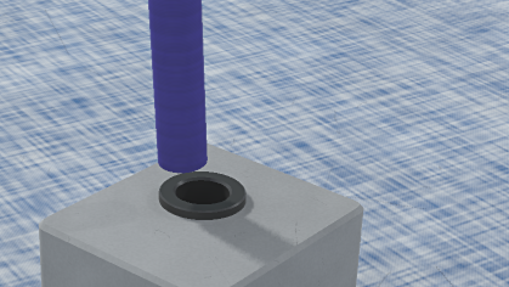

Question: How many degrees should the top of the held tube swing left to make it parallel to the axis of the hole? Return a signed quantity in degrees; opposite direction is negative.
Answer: -3
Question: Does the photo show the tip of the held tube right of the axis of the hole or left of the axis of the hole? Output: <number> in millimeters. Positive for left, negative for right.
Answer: +5.5
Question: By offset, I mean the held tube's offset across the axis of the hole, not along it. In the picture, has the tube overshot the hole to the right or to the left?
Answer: It has overshot to the left.
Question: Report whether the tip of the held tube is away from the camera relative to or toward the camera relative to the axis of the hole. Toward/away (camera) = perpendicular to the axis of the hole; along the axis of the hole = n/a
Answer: toward
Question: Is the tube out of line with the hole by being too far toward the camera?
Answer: Yes
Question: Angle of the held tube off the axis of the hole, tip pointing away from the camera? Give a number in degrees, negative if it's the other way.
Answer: +3
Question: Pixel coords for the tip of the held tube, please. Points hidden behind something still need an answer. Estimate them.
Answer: x=182, y=160
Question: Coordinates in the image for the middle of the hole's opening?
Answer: x=202, y=190
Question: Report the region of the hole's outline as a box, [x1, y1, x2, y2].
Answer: [175, 178, 229, 203]
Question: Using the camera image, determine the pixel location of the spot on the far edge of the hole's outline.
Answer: x=202, y=178
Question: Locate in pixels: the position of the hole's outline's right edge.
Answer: x=229, y=191
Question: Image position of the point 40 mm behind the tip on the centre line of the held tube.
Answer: x=175, y=20
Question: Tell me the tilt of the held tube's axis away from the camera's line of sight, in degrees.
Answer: 60 degrees
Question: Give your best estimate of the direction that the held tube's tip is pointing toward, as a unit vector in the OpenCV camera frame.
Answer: [0.02, 0.82, 0.57]
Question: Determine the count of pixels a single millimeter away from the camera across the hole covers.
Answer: 1.7
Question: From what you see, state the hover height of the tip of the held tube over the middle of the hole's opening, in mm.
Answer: 9.9 mm
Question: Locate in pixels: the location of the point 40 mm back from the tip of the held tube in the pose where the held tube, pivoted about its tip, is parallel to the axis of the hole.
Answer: x=185, y=16
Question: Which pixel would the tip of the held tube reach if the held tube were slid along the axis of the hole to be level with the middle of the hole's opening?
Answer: x=182, y=193
